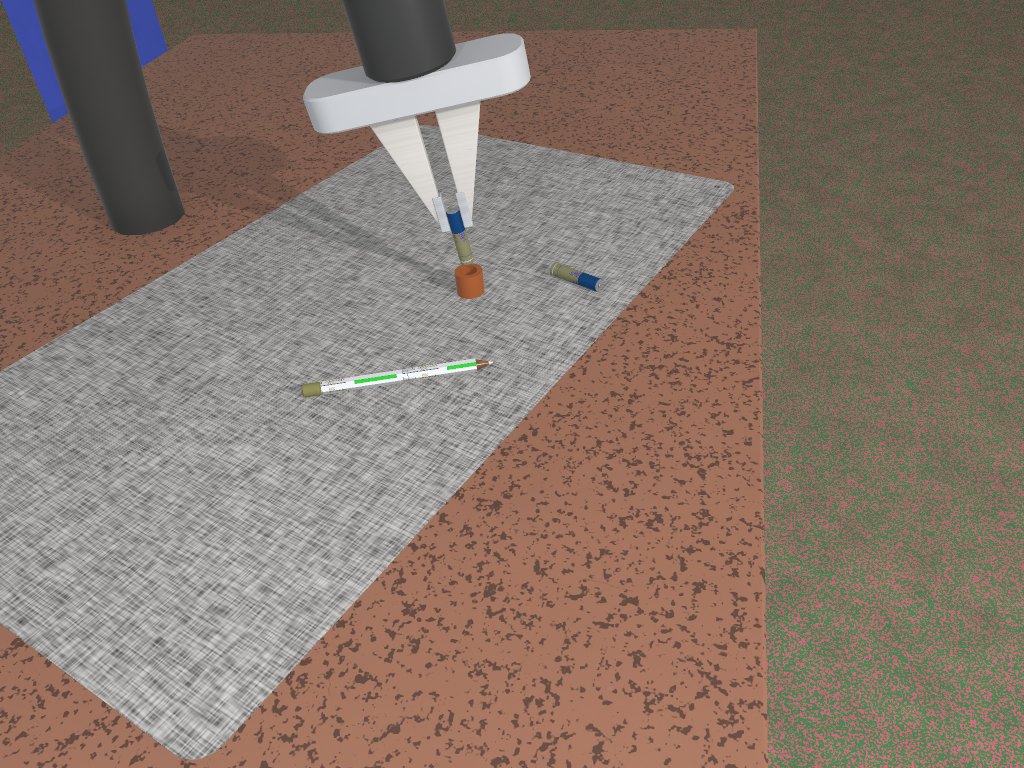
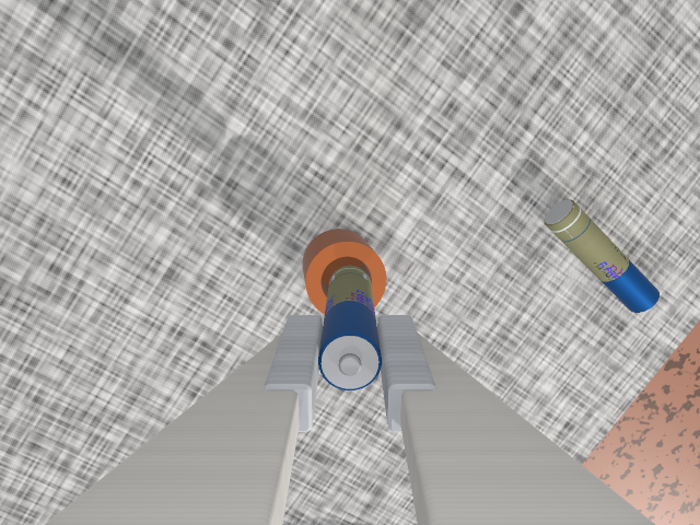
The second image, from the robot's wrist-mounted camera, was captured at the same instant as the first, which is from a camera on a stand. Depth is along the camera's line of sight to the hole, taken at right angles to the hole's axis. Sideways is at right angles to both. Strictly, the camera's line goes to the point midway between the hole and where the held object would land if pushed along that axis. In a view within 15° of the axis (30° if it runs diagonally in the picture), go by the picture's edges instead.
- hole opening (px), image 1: (468, 270)
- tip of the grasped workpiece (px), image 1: (467, 261)
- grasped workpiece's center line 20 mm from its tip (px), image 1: (460, 239)
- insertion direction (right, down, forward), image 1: [0.07, 0.78, 0.63]
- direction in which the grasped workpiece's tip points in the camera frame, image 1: [0.21, 0.76, 0.62]
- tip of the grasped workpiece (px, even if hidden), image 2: (350, 285)
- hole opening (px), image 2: (346, 281)
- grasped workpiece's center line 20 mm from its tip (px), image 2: (350, 312)
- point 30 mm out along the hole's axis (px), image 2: (365, 321)
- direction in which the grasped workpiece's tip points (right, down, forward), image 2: [0.00, -0.24, 0.97]
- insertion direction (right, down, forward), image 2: [-0.14, -0.24, 0.96]
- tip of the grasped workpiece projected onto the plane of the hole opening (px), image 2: (346, 277)
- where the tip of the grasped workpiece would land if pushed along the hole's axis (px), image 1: (468, 269)
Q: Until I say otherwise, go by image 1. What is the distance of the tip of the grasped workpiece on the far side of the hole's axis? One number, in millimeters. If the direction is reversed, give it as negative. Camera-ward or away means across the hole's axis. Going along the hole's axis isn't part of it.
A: 1
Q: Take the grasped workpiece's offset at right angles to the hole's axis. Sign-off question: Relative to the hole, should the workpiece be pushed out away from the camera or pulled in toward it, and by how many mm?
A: In toward the camera, 1 mm
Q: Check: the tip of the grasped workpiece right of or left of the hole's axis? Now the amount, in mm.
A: 0 mm
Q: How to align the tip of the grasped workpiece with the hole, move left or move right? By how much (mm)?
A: 0 mm
